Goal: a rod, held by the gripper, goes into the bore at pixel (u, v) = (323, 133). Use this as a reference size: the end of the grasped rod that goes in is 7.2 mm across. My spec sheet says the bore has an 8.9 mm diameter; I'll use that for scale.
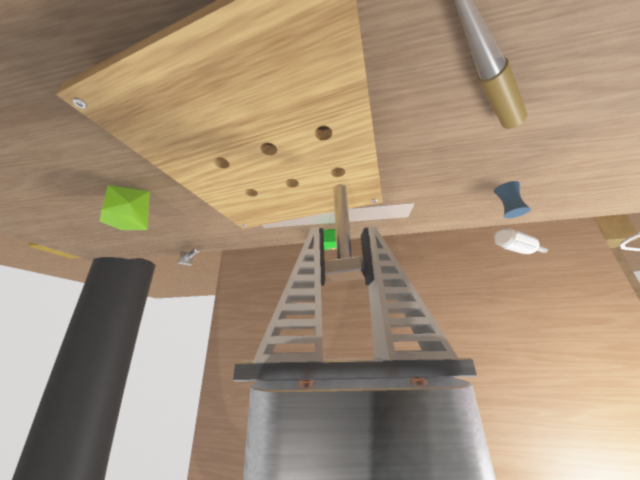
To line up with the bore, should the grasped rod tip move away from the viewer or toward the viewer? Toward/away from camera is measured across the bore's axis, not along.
Toward
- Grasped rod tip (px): [339, 187]
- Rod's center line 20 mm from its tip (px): [342, 220]
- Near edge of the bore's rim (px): [322, 125]
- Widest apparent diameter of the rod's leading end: 11 px
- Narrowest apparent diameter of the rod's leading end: 7 px
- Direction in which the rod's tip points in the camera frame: [-0.02, -0.92, 0.40]
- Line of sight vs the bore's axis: 41°
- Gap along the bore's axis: 18.1 mm
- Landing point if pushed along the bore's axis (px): [337, 161]
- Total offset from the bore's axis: 21.0 mm
